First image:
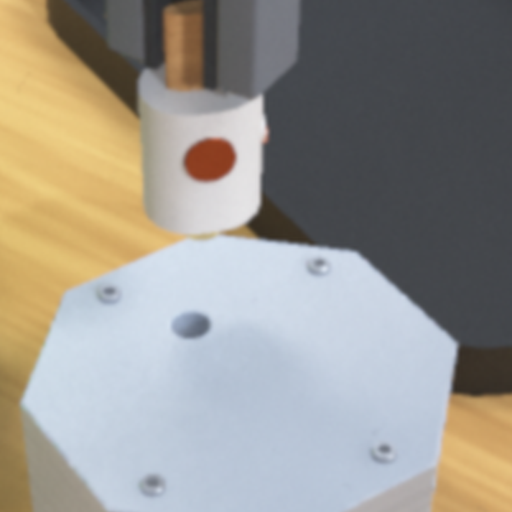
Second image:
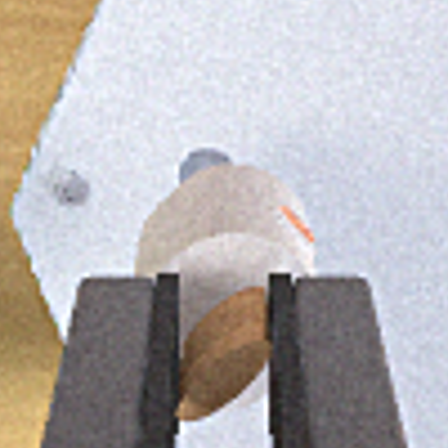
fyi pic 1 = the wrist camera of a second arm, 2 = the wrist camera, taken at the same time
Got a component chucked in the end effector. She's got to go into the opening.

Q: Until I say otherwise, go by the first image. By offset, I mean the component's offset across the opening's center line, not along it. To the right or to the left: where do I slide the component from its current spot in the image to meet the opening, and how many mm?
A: To the left, 2.0 mm
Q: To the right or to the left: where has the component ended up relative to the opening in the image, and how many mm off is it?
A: To the right, 2.0 mm
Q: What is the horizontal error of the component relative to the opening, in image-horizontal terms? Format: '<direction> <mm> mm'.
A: right 2.0 mm
